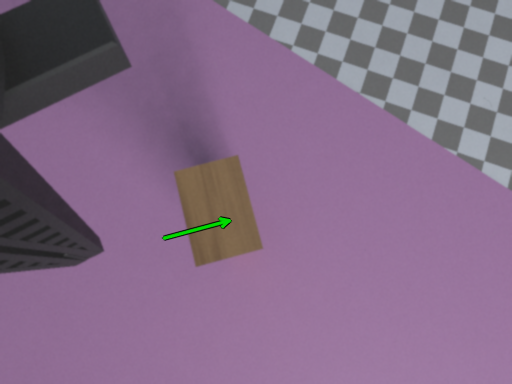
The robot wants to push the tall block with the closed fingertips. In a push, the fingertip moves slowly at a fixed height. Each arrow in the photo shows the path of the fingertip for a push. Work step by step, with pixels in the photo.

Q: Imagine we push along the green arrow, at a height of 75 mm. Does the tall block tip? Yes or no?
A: Center of mass: (231, 223)
Path: (164, 238) to (229, 220)
The push is 75 mm up, and the edge of the base is 12 mm past the center of mass.
Tipping takes table friction over about 0.2, and most tables have more.
Answer: Yes
